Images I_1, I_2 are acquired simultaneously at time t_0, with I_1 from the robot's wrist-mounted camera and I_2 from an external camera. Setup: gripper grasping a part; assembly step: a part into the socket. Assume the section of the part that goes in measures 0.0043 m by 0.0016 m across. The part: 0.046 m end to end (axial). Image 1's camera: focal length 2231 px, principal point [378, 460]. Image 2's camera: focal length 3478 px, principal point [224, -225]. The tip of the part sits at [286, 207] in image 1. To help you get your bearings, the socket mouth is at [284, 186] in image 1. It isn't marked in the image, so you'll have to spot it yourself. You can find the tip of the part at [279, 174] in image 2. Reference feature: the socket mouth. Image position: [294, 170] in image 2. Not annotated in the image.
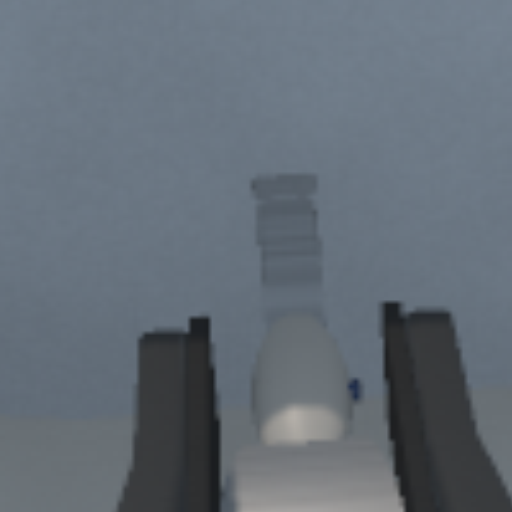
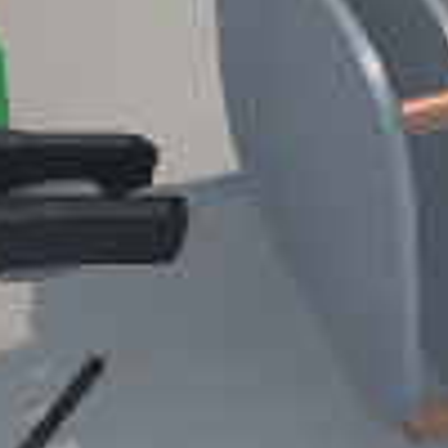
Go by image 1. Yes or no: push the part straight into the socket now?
Yes. It's lined up and straight, so push it straight in.
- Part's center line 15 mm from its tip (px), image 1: [297, 346]
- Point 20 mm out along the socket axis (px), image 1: [299, 373]
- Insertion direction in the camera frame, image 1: [-0.08, -0.73, 0.68]
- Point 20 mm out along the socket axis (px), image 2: [167, 201]
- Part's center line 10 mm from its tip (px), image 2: [215, 189]
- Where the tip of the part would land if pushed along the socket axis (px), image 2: [294, 170]
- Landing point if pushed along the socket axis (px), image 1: [284, 186]
